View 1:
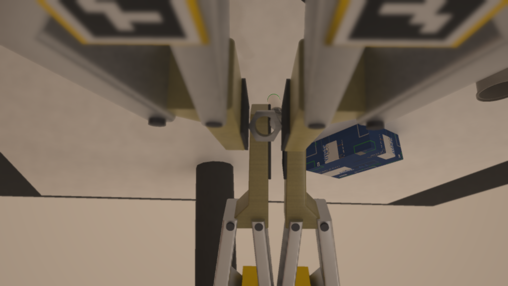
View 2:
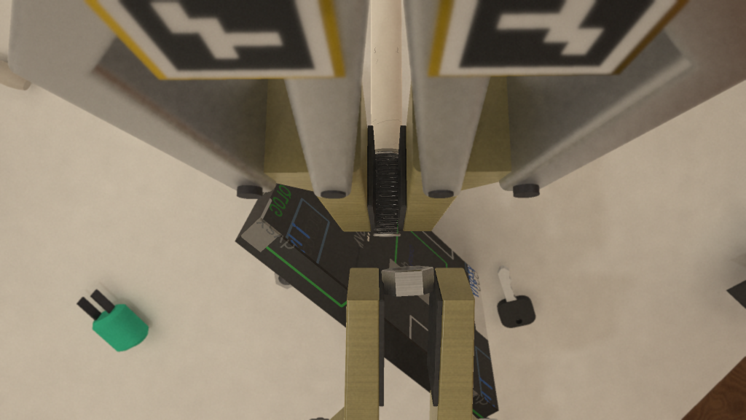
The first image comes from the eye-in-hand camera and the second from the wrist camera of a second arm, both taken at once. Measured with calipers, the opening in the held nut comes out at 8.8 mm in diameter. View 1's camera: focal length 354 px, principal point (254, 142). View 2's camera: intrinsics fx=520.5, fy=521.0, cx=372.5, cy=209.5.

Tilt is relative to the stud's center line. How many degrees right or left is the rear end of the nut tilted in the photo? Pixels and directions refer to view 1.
3° left.
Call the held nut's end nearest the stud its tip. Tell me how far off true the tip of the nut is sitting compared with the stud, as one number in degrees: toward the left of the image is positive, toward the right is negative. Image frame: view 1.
-3°
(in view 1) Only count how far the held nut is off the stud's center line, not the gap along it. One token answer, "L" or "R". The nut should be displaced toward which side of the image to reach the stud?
R
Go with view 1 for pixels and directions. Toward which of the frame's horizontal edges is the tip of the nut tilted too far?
Toward the bottom edge
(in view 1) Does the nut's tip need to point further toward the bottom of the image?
No
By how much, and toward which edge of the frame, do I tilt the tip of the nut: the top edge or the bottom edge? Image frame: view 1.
3° toward the top edge
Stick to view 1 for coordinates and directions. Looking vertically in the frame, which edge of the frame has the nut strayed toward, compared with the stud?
The top edge
